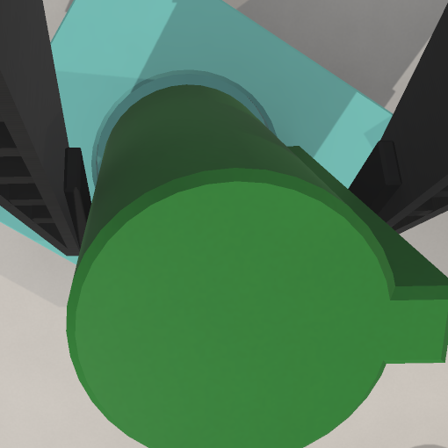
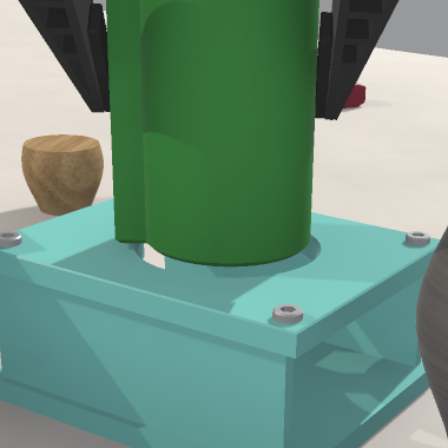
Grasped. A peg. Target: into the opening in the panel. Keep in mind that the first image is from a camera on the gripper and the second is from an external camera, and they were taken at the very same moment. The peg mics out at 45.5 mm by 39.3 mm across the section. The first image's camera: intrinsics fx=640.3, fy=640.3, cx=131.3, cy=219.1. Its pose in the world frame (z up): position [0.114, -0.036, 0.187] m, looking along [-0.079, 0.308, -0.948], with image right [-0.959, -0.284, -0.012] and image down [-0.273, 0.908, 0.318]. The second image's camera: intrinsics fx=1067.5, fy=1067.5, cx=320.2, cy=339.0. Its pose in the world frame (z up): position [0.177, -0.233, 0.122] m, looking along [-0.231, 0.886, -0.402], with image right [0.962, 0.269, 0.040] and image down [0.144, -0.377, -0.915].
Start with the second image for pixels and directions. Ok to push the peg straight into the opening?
Not yet. Turn the peg 32.9° clockwise, as seen from its back end. Then guide it straight in.
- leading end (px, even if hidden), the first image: (185, 168)
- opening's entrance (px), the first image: (185, 165)
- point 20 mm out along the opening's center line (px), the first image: (191, 188)
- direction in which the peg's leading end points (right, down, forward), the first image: [0.01, -0.32, 0.95]
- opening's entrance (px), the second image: (228, 245)
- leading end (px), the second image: (227, 240)
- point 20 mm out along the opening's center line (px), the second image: (228, 162)
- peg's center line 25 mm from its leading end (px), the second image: (228, 136)
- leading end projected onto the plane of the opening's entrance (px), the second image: (227, 244)
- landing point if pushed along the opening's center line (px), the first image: (185, 167)
